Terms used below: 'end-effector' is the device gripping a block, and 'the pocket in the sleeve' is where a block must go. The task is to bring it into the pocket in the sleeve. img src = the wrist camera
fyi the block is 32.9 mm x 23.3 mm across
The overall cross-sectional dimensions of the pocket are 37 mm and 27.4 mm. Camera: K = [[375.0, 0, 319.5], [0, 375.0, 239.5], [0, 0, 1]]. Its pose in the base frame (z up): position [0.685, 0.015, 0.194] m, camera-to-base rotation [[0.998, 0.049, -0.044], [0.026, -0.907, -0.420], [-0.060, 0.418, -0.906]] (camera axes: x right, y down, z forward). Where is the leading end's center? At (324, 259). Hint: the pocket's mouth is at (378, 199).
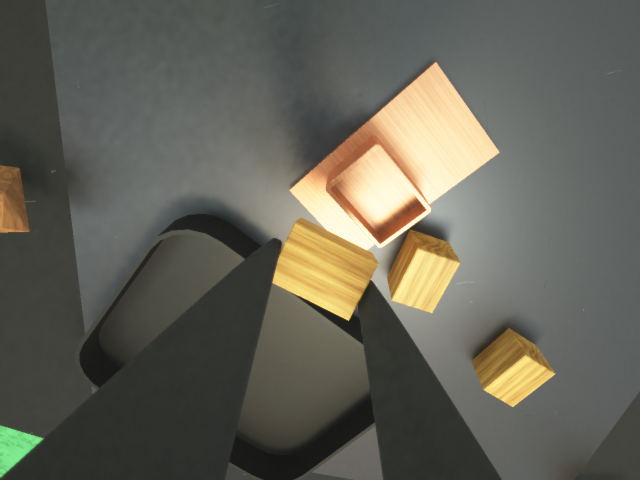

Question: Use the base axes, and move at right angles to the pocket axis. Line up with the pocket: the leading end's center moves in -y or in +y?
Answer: +y
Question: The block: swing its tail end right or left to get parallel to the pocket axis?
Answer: Left
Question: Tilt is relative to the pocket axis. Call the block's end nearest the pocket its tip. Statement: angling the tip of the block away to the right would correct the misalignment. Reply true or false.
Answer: true
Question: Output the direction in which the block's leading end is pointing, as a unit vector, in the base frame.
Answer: [-0.01, -0.31, -0.95]
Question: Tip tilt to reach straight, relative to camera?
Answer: 18° toward the camera.
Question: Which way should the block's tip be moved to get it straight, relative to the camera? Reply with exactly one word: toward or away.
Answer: toward
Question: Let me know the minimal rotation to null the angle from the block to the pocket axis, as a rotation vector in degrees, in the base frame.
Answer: [18, -1, 0]
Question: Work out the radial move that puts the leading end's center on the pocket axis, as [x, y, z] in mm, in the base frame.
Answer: [23.4, 18.2, 0.0]
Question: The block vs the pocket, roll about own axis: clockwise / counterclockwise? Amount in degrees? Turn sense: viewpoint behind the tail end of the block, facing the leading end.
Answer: Counterclockwise, 23 degrees
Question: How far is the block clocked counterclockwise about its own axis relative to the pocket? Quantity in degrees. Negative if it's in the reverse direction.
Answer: 23
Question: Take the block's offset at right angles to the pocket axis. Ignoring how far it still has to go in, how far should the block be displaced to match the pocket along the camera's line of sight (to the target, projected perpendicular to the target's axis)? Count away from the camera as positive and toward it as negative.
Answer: -15.6 mm
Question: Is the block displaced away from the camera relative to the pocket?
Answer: Yes
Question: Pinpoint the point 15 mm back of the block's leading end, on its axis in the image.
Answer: (323, 266)
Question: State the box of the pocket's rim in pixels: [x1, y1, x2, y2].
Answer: [330, 149, 427, 244]
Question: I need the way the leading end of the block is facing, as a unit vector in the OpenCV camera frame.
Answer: [0.04, -0.12, 0.99]
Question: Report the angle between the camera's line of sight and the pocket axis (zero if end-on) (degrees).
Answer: 19 degrees
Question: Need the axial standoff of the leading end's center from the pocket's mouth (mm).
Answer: 27.6 mm
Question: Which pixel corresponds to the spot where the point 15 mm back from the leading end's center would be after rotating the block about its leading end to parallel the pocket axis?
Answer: (322, 278)
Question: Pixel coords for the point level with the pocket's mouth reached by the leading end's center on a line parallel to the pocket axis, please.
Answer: (326, 233)
